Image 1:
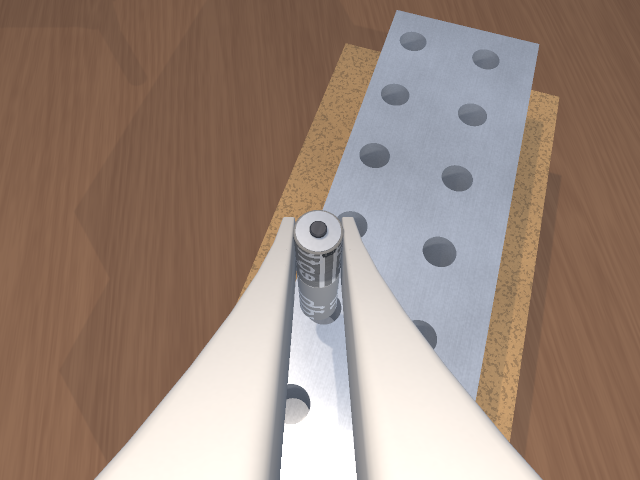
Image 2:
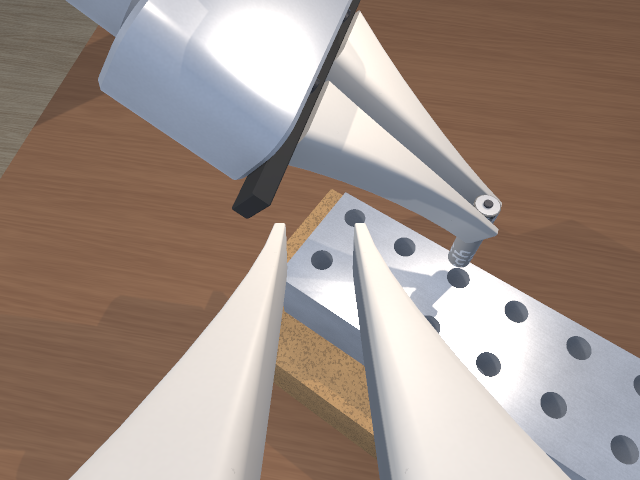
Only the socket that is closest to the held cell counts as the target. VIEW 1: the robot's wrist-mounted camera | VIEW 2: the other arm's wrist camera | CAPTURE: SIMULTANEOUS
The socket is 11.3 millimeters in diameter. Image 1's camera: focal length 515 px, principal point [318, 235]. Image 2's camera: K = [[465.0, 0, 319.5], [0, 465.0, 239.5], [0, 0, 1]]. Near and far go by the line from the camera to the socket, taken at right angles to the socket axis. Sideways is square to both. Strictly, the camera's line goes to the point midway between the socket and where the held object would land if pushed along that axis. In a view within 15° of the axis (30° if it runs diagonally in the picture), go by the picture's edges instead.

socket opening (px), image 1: [323, 307]
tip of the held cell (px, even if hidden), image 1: [318, 302]
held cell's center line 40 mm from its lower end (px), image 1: [318, 239]
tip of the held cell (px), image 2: [458, 258]
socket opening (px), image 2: [458, 278]
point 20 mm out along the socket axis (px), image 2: [469, 259]
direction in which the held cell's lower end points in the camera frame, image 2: [0.00, 0.51, 0.86]
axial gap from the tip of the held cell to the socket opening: 1.58 cm
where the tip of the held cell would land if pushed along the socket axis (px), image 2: [450, 272]
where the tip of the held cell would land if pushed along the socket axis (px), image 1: [317, 319]
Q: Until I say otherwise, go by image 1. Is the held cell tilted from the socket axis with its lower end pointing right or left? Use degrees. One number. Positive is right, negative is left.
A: 1
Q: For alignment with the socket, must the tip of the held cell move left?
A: no
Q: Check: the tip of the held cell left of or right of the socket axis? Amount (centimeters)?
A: left, 0.17 cm
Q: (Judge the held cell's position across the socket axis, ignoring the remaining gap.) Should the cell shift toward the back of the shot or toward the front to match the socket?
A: Toward the back
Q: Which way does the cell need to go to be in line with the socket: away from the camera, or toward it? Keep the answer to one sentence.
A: It needs to go away from the camera.
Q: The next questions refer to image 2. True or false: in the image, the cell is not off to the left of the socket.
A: False
